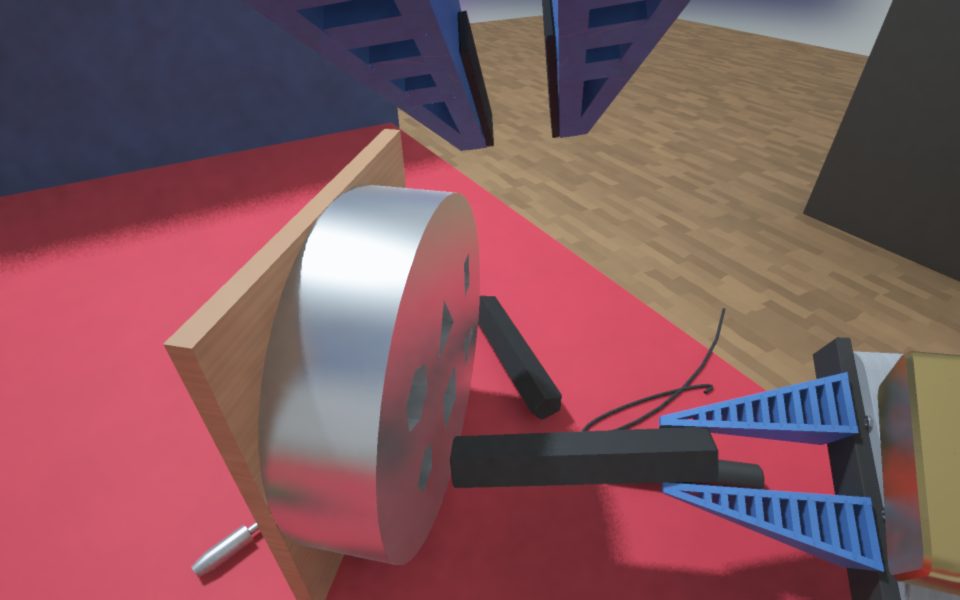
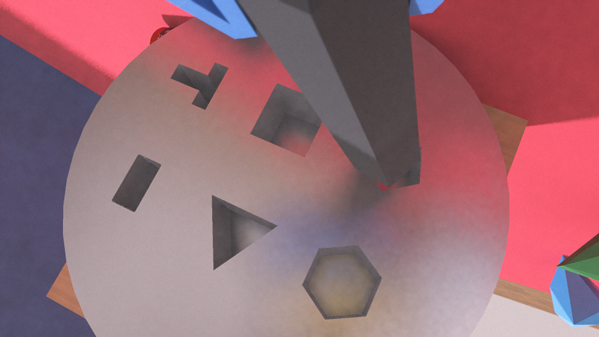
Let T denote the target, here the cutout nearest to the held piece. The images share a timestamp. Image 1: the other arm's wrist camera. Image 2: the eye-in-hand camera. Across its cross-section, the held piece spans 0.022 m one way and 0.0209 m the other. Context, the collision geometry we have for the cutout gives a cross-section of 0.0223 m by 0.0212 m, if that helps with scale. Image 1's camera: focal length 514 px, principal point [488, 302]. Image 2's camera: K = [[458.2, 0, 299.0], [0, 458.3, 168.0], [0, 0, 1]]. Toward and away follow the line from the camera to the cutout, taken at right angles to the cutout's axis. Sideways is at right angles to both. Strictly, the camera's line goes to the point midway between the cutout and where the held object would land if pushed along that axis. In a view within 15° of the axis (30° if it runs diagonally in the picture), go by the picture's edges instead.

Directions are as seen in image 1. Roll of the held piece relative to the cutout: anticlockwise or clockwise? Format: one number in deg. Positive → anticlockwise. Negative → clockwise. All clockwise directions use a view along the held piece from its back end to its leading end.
+28.2

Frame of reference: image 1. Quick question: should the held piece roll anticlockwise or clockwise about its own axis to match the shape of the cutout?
Clockwise

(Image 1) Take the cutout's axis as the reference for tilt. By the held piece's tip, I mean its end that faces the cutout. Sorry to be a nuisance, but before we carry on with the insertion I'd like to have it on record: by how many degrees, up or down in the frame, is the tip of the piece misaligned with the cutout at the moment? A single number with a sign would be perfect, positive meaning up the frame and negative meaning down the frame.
-11.0°

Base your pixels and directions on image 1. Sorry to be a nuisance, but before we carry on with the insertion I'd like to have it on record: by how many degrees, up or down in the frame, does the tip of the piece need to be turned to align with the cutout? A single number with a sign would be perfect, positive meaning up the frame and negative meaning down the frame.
+11.0°

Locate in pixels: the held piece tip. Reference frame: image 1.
[454, 462]

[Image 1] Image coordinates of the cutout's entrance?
[426, 467]

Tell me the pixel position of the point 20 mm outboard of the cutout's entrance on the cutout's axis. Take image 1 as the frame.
[469, 475]

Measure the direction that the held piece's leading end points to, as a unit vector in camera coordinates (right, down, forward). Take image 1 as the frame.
[-0.99, 0.07, 0.11]

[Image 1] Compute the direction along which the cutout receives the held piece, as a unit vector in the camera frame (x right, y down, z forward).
[-0.98, -0.12, 0.15]

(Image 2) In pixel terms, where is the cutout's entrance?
[394, 162]

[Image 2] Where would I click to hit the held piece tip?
[386, 155]

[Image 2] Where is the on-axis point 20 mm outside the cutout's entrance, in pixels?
[401, 145]

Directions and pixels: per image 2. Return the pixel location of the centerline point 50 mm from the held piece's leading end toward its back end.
[367, 103]

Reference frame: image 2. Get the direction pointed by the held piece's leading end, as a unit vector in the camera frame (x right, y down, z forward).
[0.27, 0.22, 0.94]

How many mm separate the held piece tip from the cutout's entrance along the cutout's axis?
12.1 mm

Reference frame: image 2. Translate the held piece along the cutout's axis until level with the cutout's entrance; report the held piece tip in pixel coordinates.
[383, 165]

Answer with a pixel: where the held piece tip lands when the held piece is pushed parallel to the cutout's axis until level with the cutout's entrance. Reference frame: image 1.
[427, 458]

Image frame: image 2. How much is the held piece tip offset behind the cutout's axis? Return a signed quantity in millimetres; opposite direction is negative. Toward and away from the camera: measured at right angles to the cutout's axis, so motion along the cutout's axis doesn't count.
-2.3

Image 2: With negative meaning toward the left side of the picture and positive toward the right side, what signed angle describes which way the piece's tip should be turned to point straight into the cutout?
-8.9°

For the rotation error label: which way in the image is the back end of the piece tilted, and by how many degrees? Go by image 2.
Left, 8.9°
